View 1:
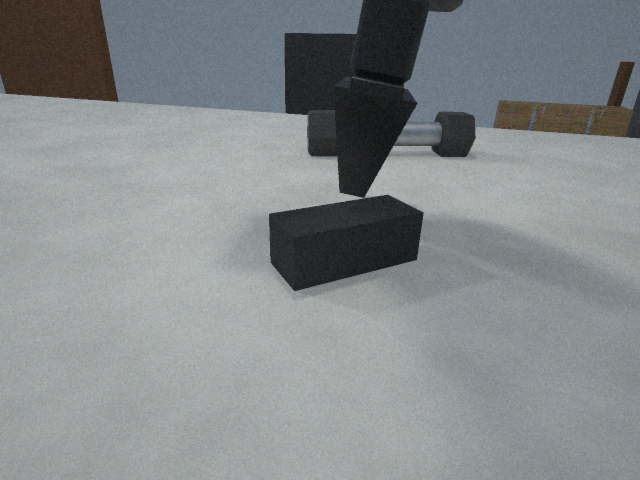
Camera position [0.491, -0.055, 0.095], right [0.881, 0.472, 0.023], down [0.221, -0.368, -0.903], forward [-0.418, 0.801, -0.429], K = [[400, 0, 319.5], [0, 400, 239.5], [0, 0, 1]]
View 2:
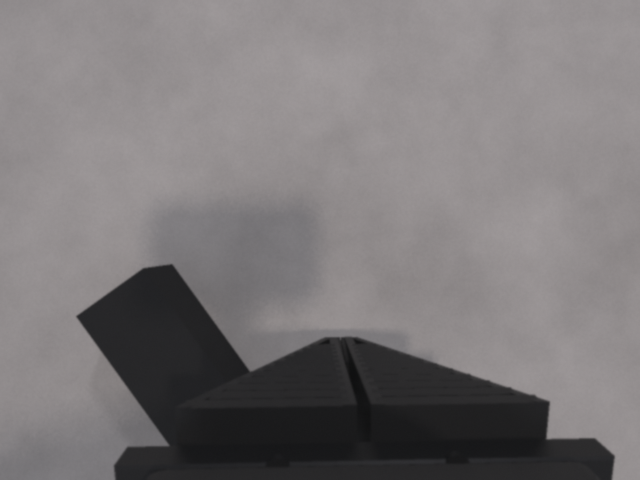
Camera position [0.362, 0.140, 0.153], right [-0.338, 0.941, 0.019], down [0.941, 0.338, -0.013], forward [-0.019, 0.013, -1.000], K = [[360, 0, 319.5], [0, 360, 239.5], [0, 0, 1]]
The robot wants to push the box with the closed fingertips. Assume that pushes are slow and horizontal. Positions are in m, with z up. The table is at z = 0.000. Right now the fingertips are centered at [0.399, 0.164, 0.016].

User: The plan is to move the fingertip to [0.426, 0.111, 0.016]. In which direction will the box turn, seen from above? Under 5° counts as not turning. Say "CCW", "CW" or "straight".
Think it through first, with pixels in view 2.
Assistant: The push goes from [340, 356] to [184, 377].
In view 2, it goes mostly left.
The center of mass is at [180, 359].
The push's line passes below the center of mass.
Pushing left, below the center of mass, turns it clockwise.
Answer: CW
